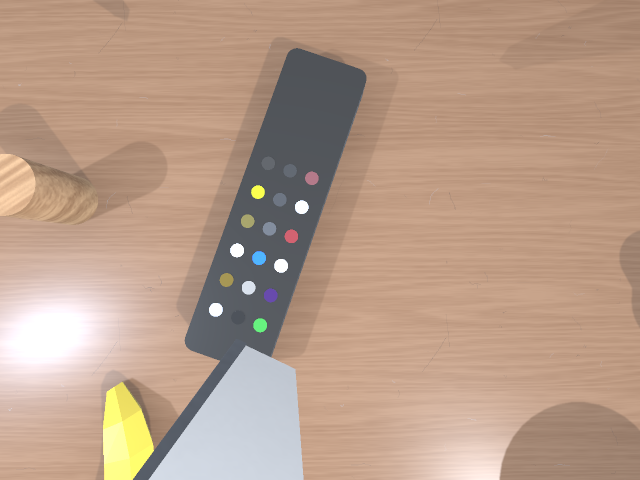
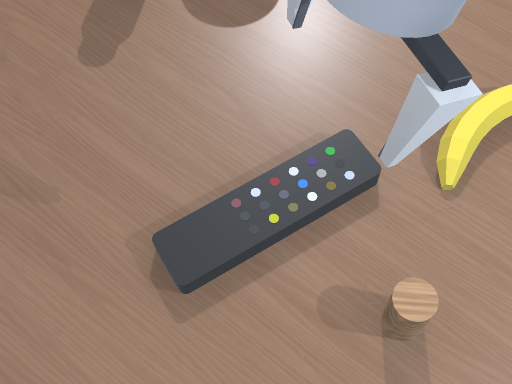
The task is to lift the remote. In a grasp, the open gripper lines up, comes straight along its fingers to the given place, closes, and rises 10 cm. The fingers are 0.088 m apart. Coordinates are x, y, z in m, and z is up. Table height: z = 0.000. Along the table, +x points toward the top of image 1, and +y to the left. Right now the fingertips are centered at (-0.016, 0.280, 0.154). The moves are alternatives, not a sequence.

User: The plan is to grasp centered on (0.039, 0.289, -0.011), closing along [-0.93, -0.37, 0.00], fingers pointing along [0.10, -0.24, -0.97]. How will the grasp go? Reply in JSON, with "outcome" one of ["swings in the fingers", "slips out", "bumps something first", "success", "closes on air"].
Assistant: {"outcome": "bumps something first"}

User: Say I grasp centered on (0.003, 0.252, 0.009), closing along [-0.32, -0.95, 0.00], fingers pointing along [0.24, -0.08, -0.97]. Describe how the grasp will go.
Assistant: It's held firmly, and lifts cleanly.

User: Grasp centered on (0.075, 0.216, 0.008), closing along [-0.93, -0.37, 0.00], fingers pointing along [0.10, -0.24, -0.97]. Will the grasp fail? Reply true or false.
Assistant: true

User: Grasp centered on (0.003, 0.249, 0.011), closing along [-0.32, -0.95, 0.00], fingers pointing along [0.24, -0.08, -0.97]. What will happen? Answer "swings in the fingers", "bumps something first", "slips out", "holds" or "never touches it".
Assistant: holds

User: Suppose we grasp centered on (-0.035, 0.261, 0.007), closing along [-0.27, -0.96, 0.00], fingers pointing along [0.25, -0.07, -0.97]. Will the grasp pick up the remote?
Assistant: Yes.

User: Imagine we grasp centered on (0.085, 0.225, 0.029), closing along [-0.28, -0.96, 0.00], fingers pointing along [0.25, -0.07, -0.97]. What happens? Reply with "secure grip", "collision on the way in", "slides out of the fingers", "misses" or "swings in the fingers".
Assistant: misses

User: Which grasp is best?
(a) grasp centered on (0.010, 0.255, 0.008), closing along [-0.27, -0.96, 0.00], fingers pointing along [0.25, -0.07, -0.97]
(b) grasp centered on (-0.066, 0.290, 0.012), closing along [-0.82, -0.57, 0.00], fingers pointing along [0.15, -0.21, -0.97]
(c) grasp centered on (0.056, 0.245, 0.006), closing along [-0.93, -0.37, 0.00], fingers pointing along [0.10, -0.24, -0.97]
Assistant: (a)

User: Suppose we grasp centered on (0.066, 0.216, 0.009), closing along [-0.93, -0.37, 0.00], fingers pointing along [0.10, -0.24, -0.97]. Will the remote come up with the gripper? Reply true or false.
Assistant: false

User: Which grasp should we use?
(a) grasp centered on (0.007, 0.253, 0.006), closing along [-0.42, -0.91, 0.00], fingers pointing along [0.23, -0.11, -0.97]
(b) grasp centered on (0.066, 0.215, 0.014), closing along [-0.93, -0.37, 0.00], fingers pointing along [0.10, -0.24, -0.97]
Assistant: (a)

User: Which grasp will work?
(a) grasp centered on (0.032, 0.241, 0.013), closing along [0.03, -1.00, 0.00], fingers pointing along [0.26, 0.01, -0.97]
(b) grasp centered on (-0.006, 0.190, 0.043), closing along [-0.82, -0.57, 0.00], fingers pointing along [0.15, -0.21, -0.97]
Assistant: (a)
